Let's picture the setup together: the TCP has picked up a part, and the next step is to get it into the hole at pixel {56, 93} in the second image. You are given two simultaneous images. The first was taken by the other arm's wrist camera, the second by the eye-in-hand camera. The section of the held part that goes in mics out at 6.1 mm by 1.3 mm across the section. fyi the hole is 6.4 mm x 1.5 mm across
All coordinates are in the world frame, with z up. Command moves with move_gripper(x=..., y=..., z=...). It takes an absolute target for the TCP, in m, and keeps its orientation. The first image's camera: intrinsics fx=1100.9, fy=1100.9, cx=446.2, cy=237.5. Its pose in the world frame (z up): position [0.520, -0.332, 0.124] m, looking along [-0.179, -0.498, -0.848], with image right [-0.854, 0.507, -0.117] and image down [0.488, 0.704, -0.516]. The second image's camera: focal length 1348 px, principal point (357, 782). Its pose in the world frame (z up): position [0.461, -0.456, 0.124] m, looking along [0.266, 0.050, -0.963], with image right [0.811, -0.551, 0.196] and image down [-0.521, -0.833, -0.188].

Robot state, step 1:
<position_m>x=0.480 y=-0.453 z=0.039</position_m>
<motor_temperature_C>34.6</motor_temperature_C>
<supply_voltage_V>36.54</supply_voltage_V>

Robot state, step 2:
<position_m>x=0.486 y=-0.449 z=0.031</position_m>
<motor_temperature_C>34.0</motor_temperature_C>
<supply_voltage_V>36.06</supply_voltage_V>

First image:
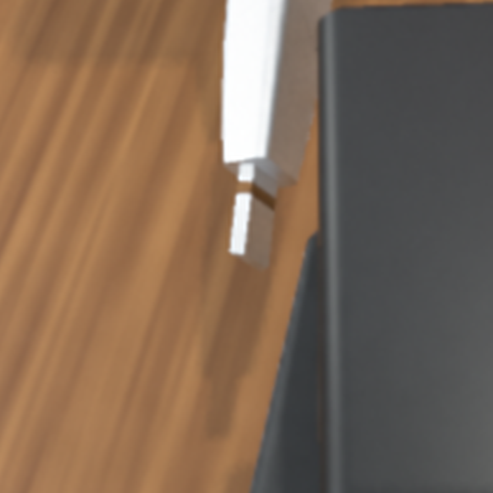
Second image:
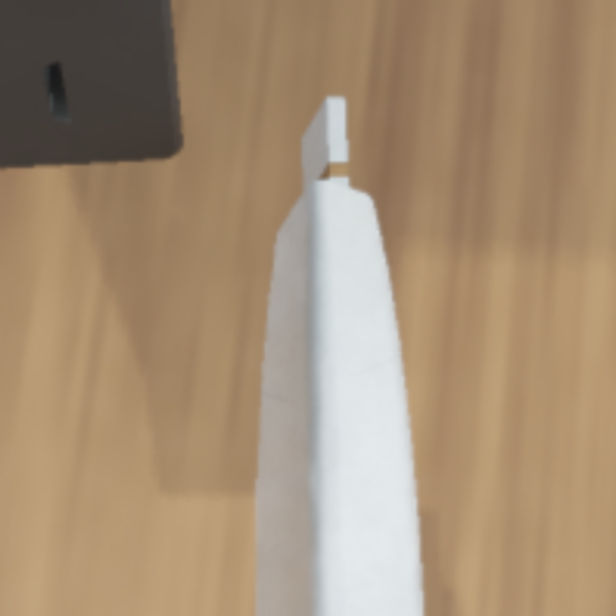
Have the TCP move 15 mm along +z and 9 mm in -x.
move_gripper(x=0.477, y=-0.449, z=0.046)
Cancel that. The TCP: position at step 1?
x=0.480 y=-0.453 z=0.039
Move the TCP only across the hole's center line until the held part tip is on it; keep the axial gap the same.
move_gripper(x=0.467, y=-0.439, z=0.030)
